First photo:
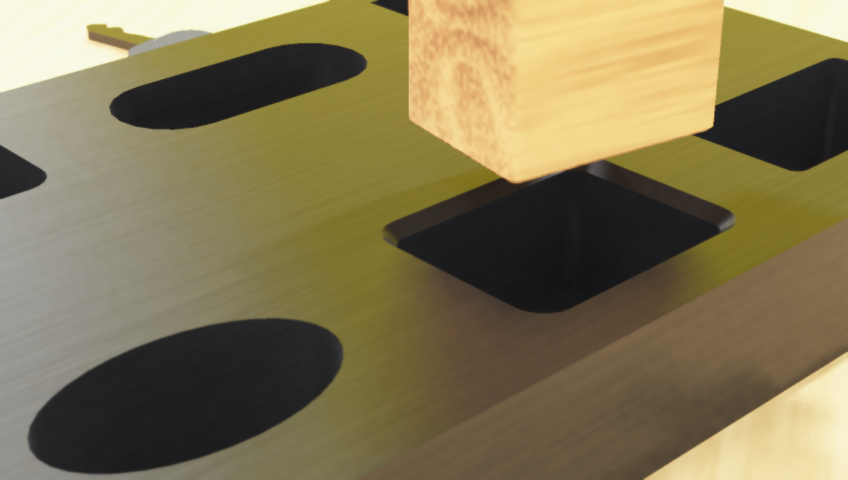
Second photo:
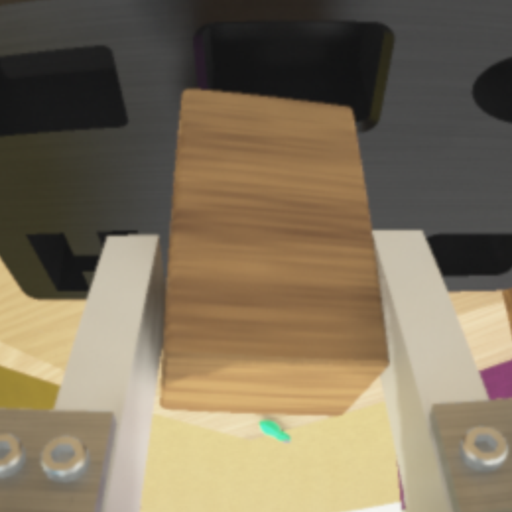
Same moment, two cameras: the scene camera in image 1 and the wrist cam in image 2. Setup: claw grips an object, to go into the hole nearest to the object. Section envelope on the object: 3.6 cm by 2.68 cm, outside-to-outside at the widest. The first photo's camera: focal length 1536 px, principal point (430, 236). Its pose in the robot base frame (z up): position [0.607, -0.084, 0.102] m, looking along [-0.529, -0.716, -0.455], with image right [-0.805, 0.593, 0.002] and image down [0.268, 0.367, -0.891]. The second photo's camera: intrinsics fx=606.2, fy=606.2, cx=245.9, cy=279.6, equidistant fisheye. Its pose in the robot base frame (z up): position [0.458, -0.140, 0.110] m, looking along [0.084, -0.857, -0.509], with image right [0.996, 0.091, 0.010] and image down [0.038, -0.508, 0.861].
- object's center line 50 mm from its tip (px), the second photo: (265, 346)
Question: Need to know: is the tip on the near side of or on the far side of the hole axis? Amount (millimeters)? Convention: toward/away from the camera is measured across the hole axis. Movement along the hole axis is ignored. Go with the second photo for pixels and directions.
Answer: far side, 7.4 mm
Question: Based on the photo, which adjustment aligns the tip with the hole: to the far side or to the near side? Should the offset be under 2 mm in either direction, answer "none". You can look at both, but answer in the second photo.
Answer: near side
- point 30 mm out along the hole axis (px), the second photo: (302, 183)
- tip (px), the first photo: (560, 125)
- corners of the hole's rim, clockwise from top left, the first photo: (386, 232), (575, 155), (731, 218), (542, 310)
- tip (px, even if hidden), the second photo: (259, 139)
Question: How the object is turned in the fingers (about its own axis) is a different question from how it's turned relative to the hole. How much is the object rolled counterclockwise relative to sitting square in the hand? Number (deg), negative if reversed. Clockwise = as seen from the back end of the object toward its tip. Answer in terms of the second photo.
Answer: -10
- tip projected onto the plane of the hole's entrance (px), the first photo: (557, 191)
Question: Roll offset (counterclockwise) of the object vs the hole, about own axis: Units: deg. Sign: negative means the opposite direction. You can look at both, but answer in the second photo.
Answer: -10
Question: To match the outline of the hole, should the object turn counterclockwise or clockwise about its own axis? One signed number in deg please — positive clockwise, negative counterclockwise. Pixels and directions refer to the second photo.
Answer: -10
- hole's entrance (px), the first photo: (560, 225)
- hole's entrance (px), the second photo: (293, 81)
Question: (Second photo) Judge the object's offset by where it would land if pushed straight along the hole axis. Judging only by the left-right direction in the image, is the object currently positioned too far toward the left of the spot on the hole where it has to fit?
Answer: Yes
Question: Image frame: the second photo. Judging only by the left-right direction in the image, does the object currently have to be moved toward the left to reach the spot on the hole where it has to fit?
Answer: No
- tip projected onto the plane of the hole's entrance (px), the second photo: (258, 107)
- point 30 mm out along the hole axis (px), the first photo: (569, 21)
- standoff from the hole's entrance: 10.5 mm
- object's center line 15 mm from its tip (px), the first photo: (564, 26)
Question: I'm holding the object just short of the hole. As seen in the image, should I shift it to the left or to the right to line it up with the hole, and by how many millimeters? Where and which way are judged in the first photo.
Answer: To the right, 0.7 mm
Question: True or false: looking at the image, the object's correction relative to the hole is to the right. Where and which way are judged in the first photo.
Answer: True
